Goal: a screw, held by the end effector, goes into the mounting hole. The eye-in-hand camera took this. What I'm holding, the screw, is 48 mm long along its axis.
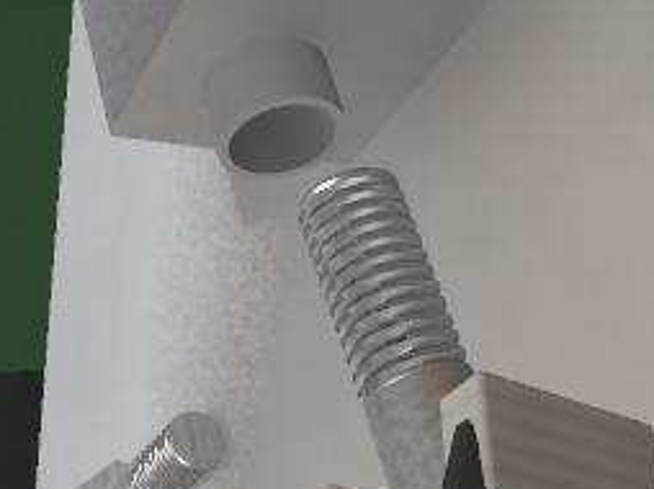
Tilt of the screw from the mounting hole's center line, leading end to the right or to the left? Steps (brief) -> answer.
Leading end at x=347, y=198
20 mm back along its center line: x=407, y=360
If it were straight, that would be at x=401, y=363
The difference has a component of 5.8 px to the right
At about 9.91 px/mm, that's 5.8 / 9.91 = 0.6 mm
Its back end leans asin(0.6 / 20) = 2° that way, so its leading end points to the left
Final answer: left
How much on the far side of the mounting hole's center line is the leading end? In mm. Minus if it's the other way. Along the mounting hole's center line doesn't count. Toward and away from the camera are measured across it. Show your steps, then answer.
Leading end at x=347, y=198, mounting hole at x=282, y=140
Gap along the axis ≈ 11.5 mm
Pushed straight in, it lands at x=319, y=113
Its miss has a component of 14.8 px nearer to the camera
Scale that way ≈ 5.1 px/mm
Offset = 14.8 / 5.1 = 2.9 mm
Final answer: -2.9
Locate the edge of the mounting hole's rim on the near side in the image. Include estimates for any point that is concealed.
x=271, y=108
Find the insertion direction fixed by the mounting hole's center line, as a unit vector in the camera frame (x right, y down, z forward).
[-0.28, -0.89, 0.36]
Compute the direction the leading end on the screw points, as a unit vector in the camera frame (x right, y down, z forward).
[-0.30, -0.88, 0.37]
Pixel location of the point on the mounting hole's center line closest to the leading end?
x=308, y=224
